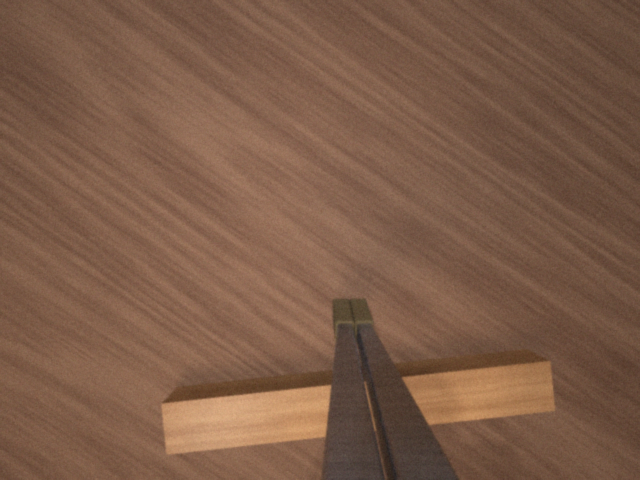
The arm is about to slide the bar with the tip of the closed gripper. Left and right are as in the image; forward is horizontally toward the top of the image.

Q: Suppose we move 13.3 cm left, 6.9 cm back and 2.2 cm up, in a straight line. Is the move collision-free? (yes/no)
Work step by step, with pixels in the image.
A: Path of the gripper's tip: (348, 308) to (73, 465)
Height above the table: 1.3 cm to 3.5 cm
Nothing is in the way.
Answer: yes

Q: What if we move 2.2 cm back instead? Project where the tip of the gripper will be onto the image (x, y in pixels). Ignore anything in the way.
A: (348, 347)

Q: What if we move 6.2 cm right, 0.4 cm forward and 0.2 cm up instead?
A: (459, 301)
